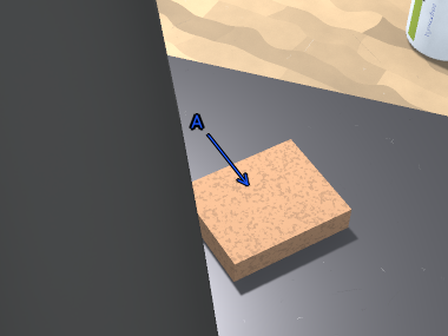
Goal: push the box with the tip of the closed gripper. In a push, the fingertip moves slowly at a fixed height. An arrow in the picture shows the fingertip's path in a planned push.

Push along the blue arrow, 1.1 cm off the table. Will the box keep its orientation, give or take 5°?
Yes.
